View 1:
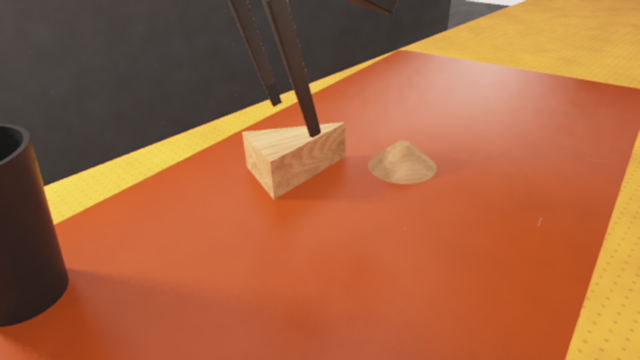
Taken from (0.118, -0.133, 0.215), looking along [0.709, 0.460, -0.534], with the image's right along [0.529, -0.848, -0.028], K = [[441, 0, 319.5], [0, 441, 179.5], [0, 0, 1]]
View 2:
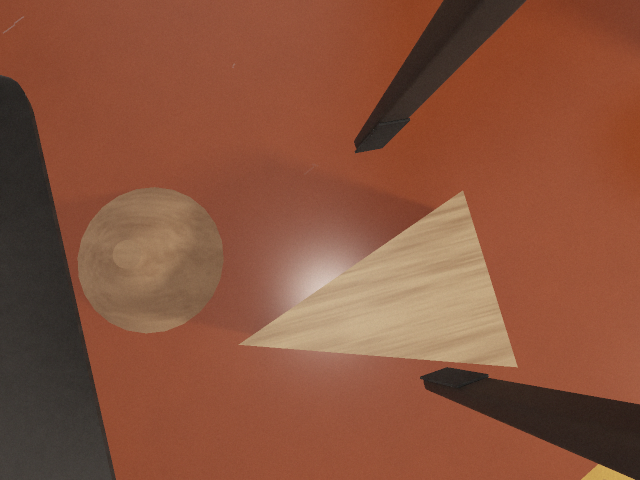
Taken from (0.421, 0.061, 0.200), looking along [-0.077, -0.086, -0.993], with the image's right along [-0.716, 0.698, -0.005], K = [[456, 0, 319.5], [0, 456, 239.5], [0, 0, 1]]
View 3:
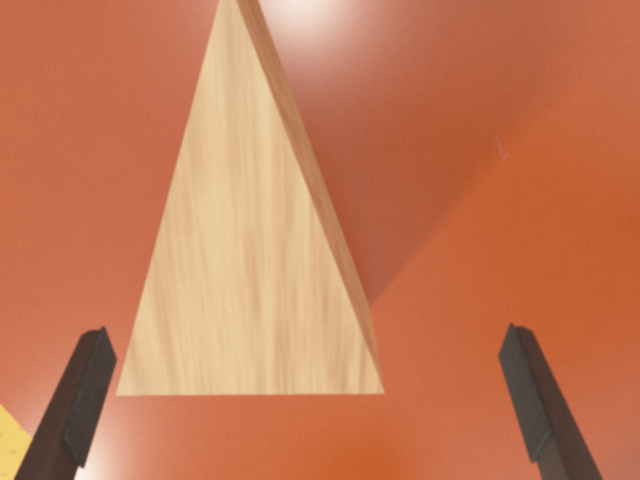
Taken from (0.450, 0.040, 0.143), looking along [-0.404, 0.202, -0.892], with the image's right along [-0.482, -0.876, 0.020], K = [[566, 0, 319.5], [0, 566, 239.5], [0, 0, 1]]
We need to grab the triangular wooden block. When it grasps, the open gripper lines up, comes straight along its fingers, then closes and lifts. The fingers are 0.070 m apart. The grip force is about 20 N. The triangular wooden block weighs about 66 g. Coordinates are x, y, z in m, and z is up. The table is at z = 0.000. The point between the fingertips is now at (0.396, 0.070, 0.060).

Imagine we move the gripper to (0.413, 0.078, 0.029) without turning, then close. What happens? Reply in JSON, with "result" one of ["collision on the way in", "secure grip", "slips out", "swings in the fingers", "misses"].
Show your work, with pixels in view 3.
Open fingertips: (78, 216) and (399, 214)
Their height above the table: 0.029 m
Way in: clear.
The fingers overlap it by 0.009 m from their tips.
Width at the pads: 0.037 m
Once gripped, the pads press on it about 20° from head-on.
Weight: about 66 g
Center of mass: (252, 246)
The pads can hold that.
Answer: {"result": "secure grip"}
